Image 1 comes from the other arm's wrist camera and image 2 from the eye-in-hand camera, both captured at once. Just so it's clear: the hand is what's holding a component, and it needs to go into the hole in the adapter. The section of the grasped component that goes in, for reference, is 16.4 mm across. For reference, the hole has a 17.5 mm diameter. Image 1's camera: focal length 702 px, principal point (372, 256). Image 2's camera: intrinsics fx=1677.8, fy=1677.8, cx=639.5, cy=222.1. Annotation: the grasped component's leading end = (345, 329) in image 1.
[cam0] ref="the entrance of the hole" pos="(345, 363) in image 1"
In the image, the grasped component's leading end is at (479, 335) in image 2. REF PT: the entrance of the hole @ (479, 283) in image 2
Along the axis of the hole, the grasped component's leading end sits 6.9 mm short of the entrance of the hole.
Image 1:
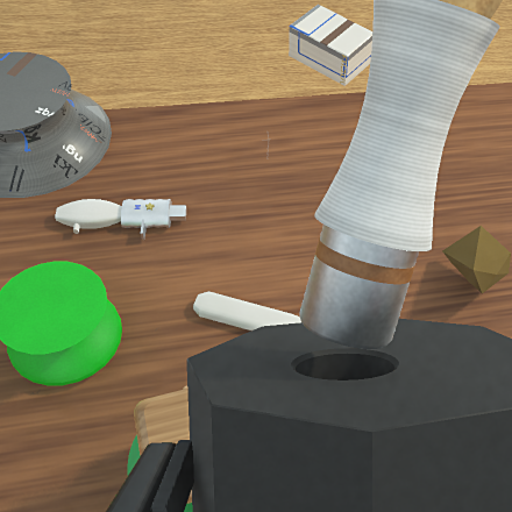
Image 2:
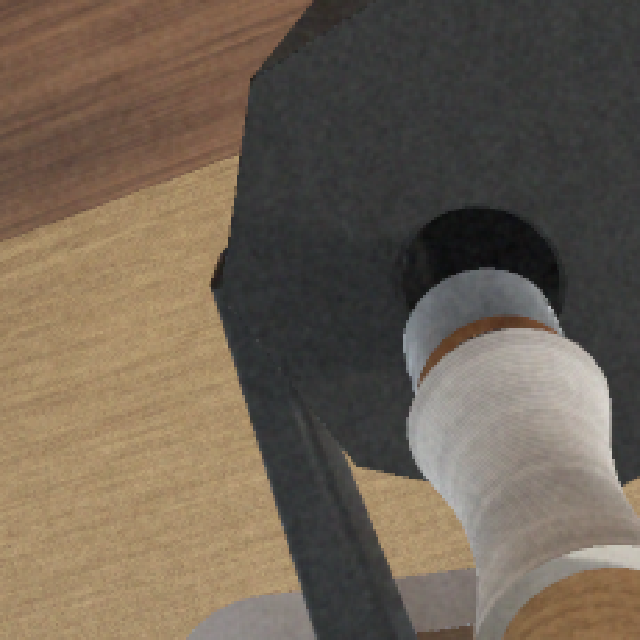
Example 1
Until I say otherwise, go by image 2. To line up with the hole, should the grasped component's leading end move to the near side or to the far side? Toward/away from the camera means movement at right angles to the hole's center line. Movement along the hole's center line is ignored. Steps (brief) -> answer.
Image 2: tip at (479, 335), hole at (479, 283)
Image 1: tip at (345, 329), hole at (345, 363)
Let g be the gap along the axis, d the offset away from image 2's camera, and s the offset to the right in image 2
s ≈ 1.4 mm
In image 2 it looks 5.3 mm out along the axis: 0.43 g + 0.9 d - 0.01 s = 5.3
In image 1 it looks 5.7 mm out along the axis: 0.96 g - 0.26 d - 0.14 s = 5.7
Solving: g = 6.9 mm, d = 2.6 mm
=> near side
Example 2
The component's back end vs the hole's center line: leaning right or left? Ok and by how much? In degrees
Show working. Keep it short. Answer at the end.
Tip at (479, 335)
50 mm back along its center line: (585, 623)
If it were straight, that would be at (405, 616)
The difference has a component of 176.4 px right
At about 12.54 px/mm, that's 176.4 / 12.54 = 14.1 mm
Its back end leans asin(14.1 / 50) = 16° that way, so its tip points left
=> right, 16 degrees
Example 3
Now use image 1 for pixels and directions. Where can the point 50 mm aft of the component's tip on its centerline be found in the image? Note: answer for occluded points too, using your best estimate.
(429, 33)
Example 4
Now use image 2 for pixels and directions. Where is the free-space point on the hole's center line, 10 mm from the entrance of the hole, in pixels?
(468, 323)
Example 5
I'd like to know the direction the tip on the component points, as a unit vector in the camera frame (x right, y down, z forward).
[-0.25, -0.40, 0.88]
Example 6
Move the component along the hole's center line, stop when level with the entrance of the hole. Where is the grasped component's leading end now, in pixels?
(486, 307)
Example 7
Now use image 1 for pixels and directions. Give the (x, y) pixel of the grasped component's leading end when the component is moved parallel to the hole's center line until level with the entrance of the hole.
(345, 368)
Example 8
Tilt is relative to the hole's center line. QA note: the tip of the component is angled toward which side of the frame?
Left
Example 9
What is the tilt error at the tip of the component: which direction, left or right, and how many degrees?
Left, 15°
